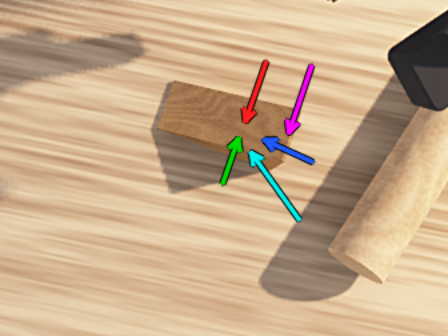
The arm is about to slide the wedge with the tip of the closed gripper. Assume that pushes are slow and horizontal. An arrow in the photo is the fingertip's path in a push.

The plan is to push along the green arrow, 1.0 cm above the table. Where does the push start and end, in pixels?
From (222, 183) to (238, 138)

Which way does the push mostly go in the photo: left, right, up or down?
up

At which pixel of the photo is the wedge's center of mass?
(242, 127)

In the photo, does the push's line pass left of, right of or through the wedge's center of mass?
Through it

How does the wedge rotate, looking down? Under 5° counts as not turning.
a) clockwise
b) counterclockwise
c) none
c
